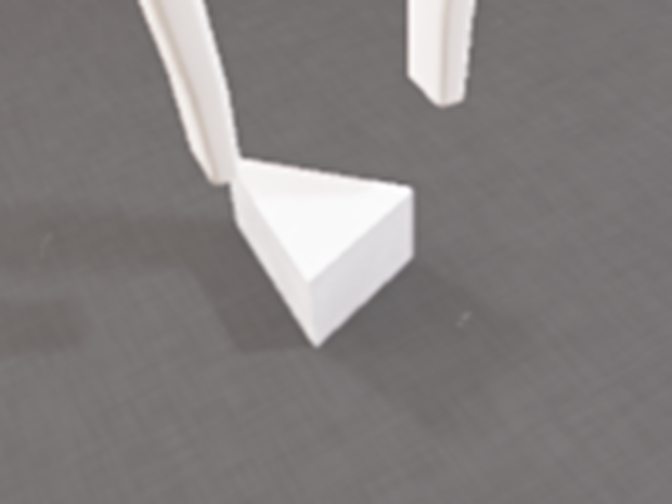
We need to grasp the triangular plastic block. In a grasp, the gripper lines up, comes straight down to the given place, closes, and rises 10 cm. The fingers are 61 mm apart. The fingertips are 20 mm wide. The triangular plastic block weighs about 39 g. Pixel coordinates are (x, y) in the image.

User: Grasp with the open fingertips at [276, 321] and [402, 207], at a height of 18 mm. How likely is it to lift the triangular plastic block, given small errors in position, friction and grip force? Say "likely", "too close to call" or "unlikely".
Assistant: likely
